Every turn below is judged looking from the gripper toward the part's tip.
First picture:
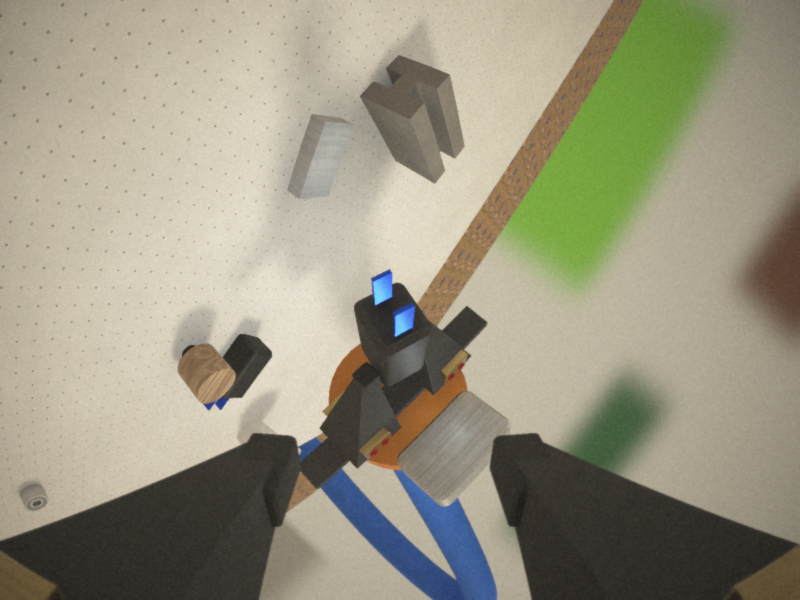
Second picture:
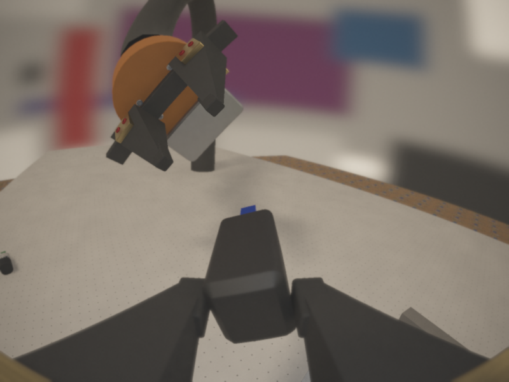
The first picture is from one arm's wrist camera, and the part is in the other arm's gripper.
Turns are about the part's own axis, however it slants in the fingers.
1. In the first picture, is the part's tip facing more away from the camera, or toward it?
Toward
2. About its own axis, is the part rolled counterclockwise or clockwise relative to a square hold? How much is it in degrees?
Counterclockwise, 14°
